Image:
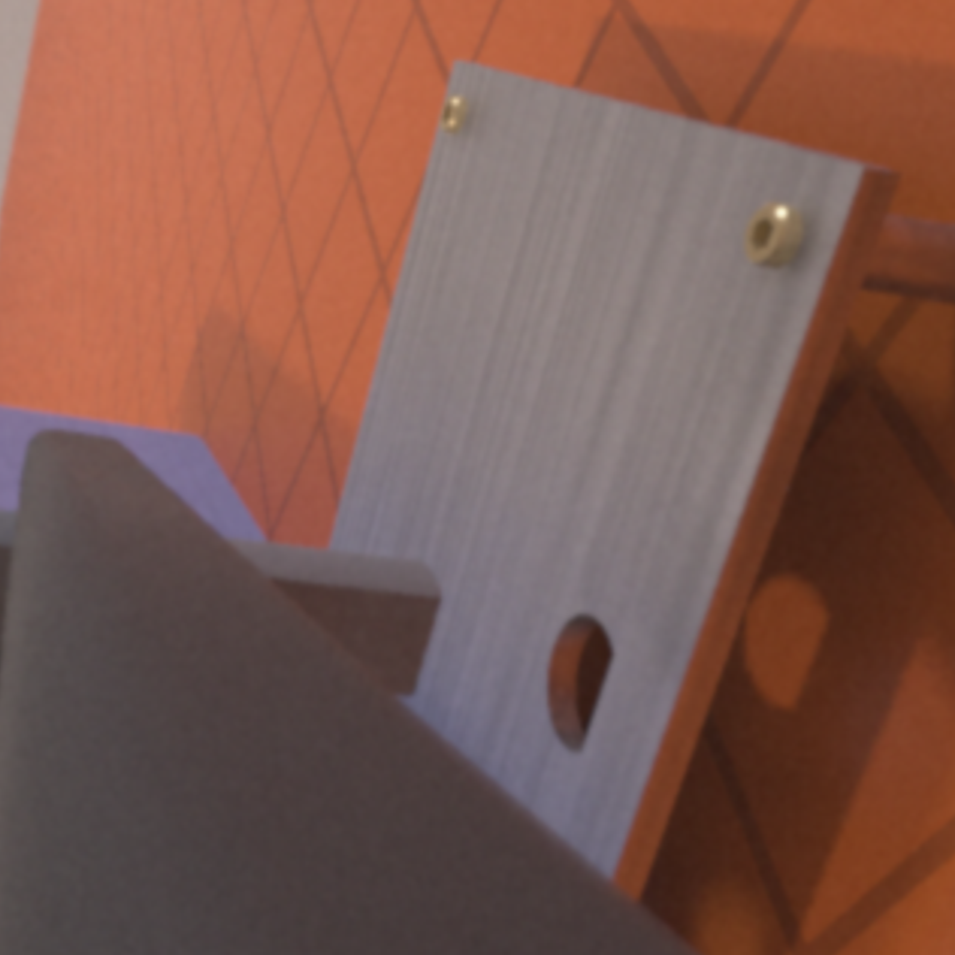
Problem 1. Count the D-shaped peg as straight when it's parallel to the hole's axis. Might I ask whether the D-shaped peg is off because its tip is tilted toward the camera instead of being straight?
No
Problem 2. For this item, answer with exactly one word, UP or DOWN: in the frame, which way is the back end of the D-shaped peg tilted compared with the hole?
DOWN
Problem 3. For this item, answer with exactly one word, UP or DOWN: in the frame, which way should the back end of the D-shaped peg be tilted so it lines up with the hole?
UP
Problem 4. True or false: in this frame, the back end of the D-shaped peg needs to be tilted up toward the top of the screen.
True
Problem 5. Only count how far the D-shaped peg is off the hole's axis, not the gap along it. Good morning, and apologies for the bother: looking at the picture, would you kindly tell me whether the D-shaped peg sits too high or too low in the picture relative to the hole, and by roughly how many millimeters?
Too high, by 2 mm
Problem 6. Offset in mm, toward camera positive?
1 mm
